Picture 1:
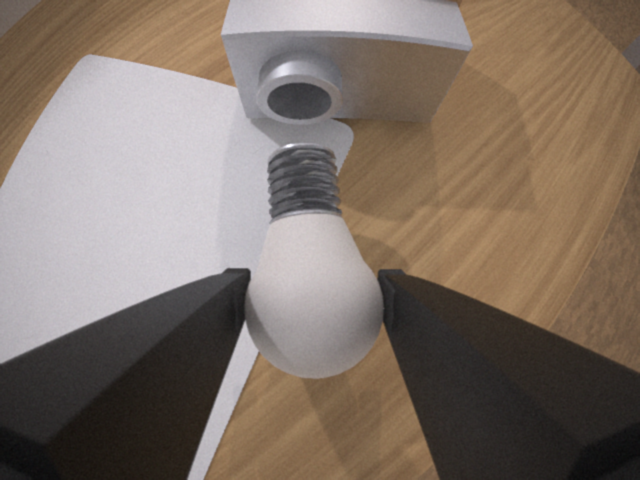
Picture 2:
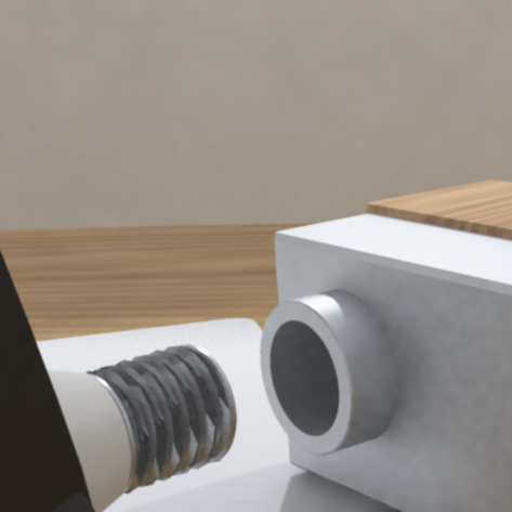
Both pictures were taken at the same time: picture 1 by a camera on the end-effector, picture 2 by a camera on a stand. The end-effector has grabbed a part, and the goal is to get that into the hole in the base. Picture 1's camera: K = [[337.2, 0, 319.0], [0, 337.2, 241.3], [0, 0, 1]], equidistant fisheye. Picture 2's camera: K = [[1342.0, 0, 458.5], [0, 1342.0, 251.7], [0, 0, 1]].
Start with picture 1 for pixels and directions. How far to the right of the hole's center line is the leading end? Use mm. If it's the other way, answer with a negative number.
1.4
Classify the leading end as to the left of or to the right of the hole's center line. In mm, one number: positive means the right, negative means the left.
1.4
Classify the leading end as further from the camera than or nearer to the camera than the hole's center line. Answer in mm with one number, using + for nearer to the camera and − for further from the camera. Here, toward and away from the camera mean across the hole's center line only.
1.9
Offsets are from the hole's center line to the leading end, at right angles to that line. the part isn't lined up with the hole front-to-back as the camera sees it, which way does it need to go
back, away from the camera
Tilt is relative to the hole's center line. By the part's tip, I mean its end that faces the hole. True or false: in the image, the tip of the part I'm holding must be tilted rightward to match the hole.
True
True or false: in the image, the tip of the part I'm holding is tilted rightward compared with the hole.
False
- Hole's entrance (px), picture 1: (299, 102)
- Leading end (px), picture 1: (301, 157)
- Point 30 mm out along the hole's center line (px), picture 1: (297, 167)
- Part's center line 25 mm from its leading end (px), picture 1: (306, 222)
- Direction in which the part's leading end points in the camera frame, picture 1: [-0.09, -0.97, 0.21]
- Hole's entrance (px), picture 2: (303, 378)
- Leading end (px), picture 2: (201, 401)
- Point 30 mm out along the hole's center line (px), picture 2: (185, 412)
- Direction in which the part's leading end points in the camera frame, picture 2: [0.68, -0.19, 0.71]
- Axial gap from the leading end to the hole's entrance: 26.8 mm
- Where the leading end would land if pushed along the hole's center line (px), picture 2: (306, 372)
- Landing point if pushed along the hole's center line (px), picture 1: (302, 99)
